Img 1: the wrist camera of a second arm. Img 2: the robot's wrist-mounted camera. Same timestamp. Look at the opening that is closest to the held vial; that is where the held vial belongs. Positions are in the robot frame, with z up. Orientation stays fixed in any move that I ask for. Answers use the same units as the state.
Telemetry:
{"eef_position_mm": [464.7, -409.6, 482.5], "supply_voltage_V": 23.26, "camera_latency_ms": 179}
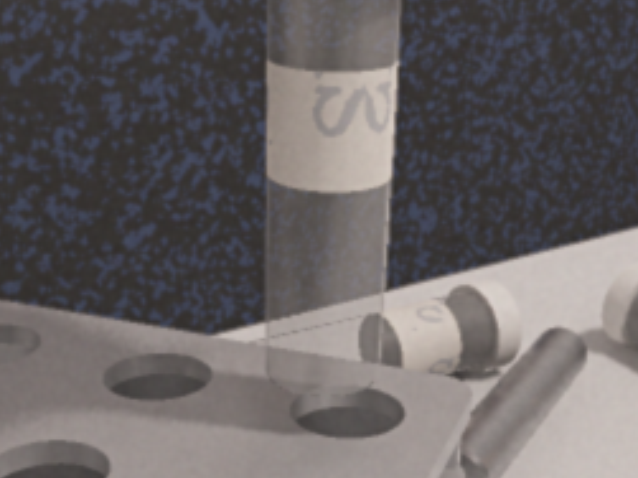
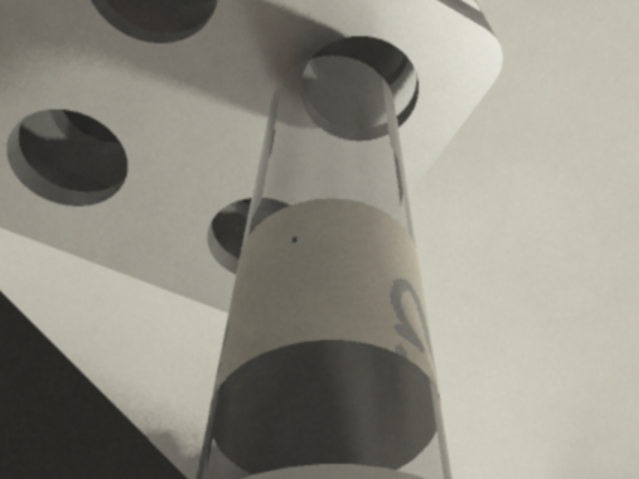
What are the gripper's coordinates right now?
[464.7, -409.6, 482.5]
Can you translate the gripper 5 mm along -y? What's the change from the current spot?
[0.0, -5.0, 0.0]
